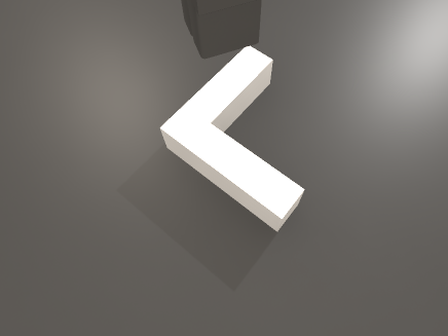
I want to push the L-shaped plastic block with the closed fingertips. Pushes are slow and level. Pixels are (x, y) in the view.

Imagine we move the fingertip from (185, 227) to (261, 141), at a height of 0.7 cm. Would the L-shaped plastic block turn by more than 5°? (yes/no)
yes
